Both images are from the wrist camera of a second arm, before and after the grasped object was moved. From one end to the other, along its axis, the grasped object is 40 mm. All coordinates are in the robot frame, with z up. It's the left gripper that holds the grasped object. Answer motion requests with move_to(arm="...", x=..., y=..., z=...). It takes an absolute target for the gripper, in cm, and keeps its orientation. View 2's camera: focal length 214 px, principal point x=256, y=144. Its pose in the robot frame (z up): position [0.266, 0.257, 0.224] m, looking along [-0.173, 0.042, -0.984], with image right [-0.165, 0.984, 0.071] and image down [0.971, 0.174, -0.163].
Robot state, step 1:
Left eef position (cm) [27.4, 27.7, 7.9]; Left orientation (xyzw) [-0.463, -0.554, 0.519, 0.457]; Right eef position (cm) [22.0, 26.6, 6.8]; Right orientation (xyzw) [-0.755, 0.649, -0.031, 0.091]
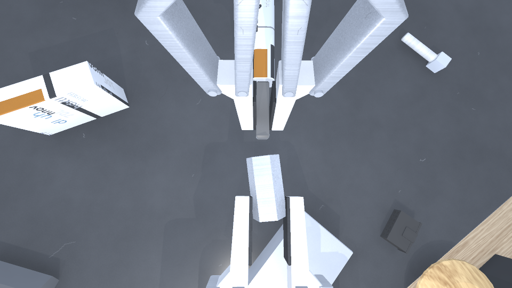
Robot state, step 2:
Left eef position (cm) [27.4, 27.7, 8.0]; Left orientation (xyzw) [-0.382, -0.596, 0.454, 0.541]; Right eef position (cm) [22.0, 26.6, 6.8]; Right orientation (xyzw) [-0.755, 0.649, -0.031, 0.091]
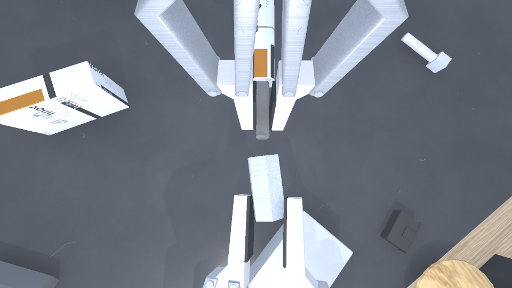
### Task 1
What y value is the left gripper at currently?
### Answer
27.7 cm
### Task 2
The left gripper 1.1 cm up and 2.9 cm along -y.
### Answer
move_to(arm="left", x=27.4, y=24.8, z=9.1)
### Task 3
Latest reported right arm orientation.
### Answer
[-0.755, 0.649, -0.031, 0.091]
